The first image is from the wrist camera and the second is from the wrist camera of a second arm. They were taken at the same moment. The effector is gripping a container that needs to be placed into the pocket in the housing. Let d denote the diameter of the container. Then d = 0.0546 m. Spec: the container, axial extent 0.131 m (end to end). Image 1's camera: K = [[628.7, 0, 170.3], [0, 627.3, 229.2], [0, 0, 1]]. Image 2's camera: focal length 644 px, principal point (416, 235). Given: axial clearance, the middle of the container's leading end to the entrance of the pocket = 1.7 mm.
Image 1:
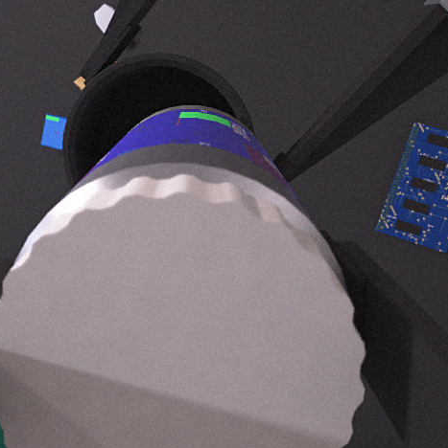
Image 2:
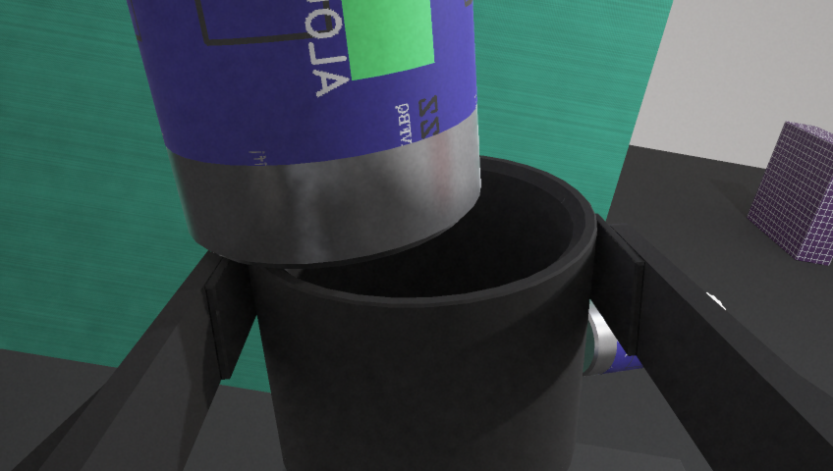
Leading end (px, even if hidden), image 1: (190, 186)
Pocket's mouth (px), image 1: (158, 153)
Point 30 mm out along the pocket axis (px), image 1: (148, 164)
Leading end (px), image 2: (337, 204)
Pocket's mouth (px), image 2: (418, 210)
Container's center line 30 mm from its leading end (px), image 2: (312, 42)
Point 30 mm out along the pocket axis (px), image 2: (412, 49)
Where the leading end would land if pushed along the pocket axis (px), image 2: (338, 212)
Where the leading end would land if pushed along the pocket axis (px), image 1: (190, 186)
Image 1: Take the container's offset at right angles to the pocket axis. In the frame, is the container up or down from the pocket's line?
It's down from the line in the frame.
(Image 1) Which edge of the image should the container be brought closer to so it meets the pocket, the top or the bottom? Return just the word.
top
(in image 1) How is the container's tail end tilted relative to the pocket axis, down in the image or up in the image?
Down
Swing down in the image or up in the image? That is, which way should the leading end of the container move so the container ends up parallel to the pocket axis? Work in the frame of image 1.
Down
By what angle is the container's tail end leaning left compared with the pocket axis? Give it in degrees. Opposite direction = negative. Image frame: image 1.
-1
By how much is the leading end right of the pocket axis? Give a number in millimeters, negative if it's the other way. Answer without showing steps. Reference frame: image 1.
11.0
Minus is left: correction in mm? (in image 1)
-11.0 mm
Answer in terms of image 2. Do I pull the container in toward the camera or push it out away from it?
Pull it in toward the camera, 1.7 mm.
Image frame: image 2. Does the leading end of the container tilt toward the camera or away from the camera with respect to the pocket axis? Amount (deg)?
Toward, 1°
